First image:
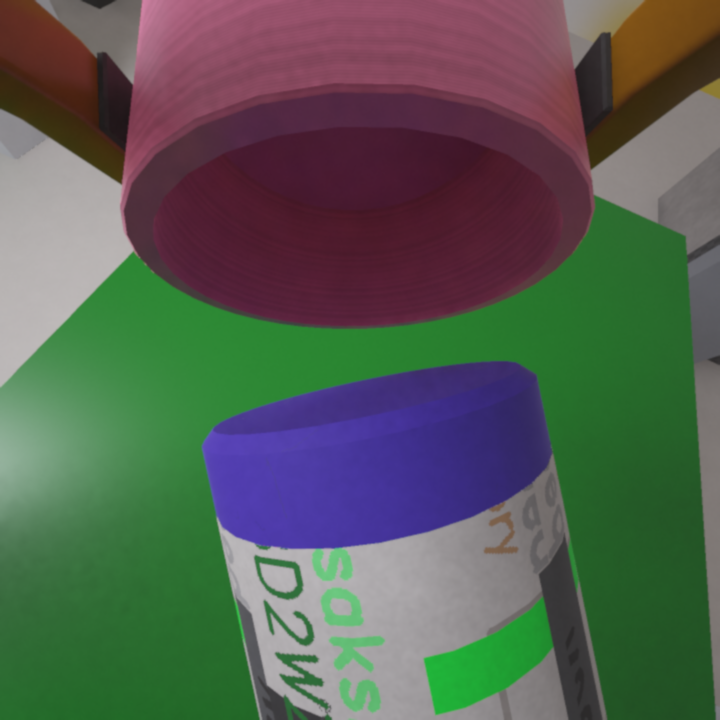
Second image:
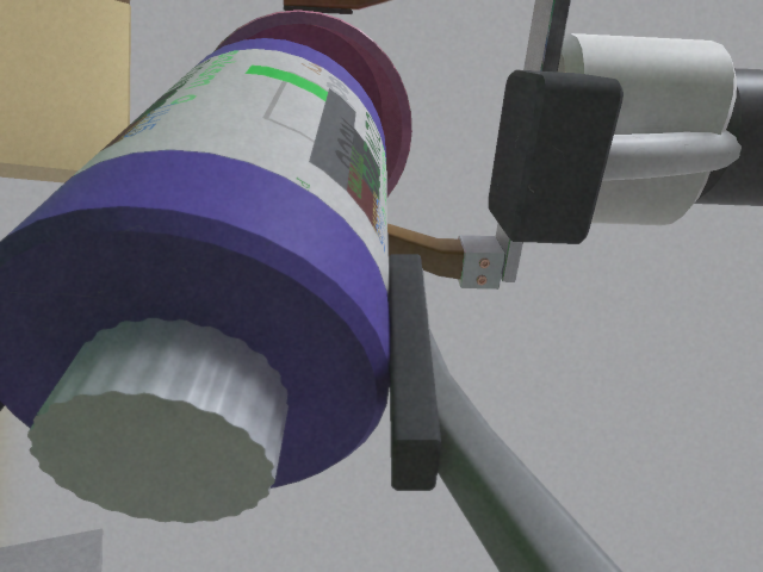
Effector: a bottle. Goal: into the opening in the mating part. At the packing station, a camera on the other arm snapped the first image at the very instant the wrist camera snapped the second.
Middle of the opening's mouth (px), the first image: (358, 278)
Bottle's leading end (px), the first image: (365, 390)
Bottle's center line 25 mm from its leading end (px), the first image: (390, 510)
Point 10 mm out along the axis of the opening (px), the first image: (360, 330)
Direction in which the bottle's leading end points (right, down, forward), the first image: [-0.21, -0.98, -0.01]
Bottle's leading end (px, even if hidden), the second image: (281, 151)
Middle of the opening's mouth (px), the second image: (306, 135)
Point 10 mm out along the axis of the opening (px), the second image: (308, 141)
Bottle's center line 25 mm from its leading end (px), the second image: (265, 191)
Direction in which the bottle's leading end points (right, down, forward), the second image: [0.00, -0.62, 0.78]
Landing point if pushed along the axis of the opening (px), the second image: (280, 137)
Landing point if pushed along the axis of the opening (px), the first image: (362, 295)

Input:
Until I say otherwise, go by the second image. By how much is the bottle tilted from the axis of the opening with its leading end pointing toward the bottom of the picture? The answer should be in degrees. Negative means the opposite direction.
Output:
-10

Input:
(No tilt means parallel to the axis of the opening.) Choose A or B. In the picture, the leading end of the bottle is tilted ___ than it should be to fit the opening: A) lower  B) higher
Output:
B

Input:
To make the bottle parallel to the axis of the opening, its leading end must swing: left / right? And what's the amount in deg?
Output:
11 degrees left

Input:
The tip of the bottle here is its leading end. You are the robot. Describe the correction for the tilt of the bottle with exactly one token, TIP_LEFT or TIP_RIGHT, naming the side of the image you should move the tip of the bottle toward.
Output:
TIP_LEFT

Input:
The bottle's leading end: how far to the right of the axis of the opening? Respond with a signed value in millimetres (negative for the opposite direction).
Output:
-8.5

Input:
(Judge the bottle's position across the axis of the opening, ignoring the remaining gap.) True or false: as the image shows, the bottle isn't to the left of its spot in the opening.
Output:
False

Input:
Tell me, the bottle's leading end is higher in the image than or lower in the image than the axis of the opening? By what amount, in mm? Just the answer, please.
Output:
0.4 mm lower

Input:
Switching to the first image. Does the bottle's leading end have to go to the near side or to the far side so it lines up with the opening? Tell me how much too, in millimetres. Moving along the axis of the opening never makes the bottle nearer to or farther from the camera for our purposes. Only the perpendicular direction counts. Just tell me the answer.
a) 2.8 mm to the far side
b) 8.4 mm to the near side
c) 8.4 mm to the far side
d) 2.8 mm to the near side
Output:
b

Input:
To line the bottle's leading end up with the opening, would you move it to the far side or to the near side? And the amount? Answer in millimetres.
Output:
8.4 mm to the near side

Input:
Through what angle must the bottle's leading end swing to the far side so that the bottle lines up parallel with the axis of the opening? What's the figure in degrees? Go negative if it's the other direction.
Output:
10

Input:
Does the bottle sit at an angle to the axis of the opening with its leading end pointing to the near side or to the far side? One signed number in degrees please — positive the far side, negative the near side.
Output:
-10
